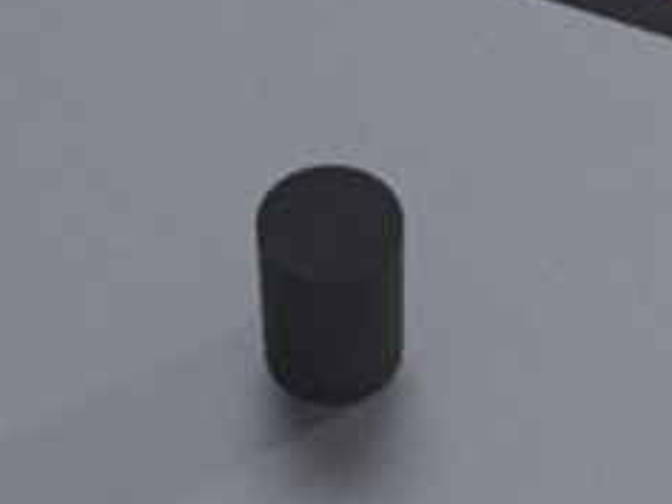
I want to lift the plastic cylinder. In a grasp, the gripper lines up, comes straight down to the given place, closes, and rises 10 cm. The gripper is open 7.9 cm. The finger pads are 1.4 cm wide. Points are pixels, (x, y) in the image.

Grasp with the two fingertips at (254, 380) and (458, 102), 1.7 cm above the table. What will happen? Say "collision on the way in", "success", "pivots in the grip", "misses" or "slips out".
success
